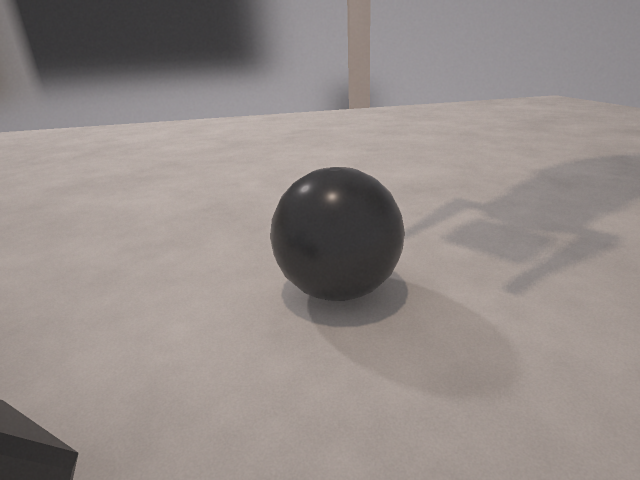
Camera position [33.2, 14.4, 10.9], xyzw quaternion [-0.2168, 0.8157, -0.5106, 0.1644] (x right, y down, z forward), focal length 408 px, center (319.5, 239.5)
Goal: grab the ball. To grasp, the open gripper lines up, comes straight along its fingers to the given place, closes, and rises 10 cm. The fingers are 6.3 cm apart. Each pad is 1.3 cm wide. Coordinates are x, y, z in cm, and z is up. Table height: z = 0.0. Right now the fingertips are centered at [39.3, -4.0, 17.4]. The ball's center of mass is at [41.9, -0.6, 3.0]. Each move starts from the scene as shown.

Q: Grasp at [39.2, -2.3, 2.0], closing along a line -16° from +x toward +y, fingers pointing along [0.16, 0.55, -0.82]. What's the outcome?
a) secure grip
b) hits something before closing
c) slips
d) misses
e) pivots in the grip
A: b

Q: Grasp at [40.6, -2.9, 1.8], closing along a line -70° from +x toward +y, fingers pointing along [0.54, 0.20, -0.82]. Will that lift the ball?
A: No.
